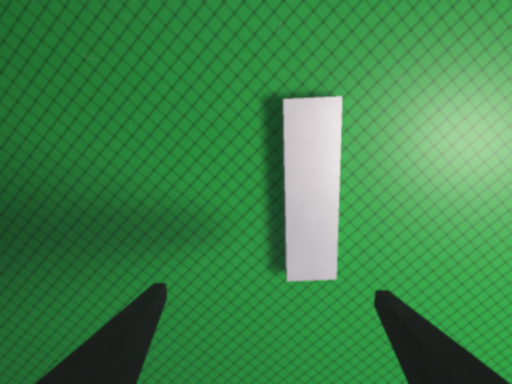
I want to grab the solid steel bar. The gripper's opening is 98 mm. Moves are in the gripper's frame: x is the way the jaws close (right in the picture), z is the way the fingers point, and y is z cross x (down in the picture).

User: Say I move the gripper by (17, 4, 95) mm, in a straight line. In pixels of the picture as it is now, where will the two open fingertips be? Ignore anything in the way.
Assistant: (223, 222) and (352, 227)

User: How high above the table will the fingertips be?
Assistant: -8 mm

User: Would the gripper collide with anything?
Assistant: Yes

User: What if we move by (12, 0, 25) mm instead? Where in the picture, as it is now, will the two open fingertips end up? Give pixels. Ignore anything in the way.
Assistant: (200, 264) and (380, 270)

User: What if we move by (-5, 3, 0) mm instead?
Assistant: (157, 294) and (364, 301)

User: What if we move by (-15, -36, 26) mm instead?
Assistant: (148, 198) and (338, 205)
